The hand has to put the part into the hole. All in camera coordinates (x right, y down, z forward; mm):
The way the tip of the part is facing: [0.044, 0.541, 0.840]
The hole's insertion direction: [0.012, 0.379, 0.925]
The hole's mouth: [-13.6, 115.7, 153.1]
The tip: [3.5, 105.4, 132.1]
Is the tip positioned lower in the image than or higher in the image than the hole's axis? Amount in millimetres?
higher, 1.6 mm
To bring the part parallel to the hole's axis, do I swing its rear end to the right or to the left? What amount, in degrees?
right, 1.8 degrees
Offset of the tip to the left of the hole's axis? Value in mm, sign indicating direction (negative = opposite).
-17.4
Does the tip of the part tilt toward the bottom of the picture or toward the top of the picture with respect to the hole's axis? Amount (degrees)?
down, 10.5 degrees
